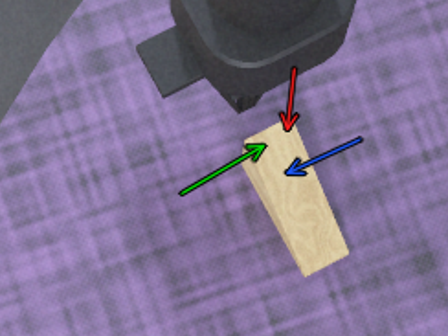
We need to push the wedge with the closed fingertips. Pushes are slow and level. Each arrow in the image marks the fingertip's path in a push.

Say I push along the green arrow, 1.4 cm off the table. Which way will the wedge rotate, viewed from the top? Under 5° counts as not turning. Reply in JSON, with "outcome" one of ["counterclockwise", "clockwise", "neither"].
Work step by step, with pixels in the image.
The push goes from (181, 193) to (263, 145).
In the image, it goes mostly right.
The center of mass is at (287, 185).
The push's line passes above the center of mass.
Pushing right, above the center of mass, turns it clockwise.
Answer: {"outcome": "clockwise"}
